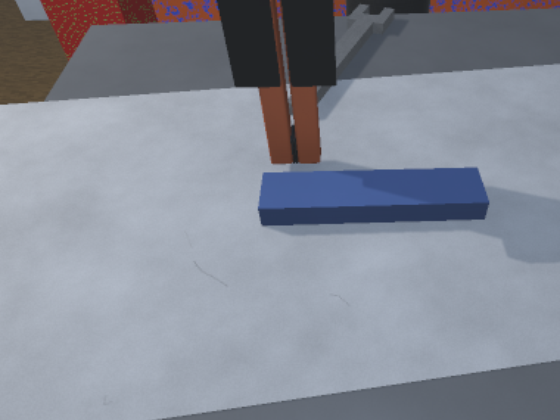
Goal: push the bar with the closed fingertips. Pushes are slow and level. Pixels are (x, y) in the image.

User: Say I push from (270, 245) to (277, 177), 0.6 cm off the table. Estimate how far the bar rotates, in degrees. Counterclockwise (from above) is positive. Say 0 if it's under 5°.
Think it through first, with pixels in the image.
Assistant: In the image, it goes mostly up.
The center of mass is at (372, 195).
The push's line passes left of the center of mass.
Pushing up, left of the center of mass, turns it clockwise.
Answer: -31
